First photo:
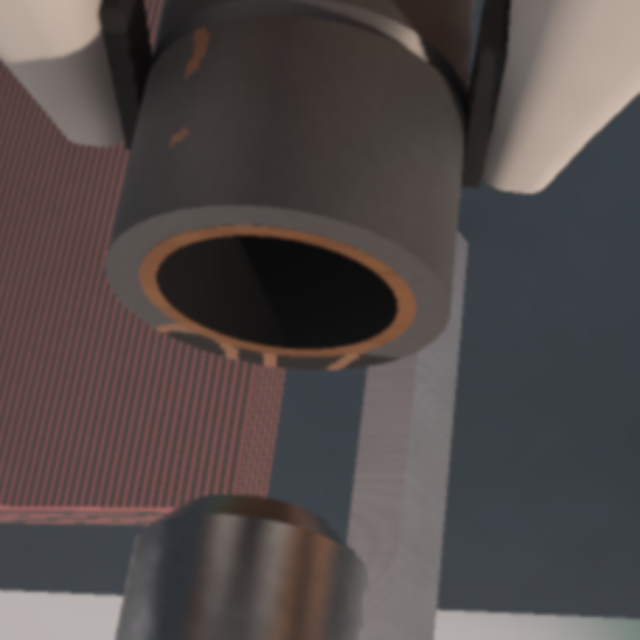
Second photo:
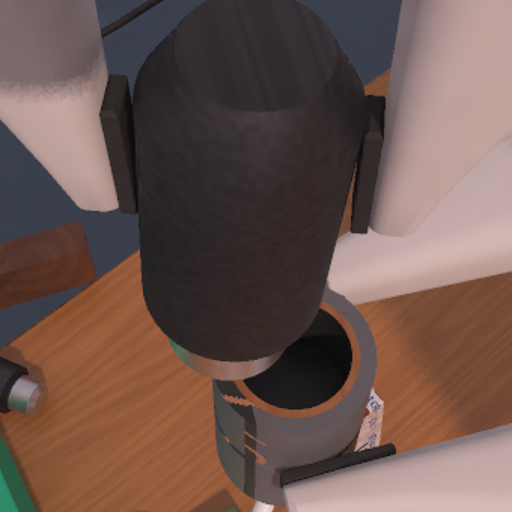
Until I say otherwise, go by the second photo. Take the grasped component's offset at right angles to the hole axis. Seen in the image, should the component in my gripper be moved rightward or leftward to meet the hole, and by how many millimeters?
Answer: Rightward, 9.2 mm
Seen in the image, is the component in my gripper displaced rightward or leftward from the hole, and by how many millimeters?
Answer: Leftward, 9.2 mm
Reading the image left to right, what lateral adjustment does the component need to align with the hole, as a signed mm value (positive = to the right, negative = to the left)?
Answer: +9.2 mm
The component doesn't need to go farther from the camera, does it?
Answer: Yes, it does.
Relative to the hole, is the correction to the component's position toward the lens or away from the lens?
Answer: Away from the lens
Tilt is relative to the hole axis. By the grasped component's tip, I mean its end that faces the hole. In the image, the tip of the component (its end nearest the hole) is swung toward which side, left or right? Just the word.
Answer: left
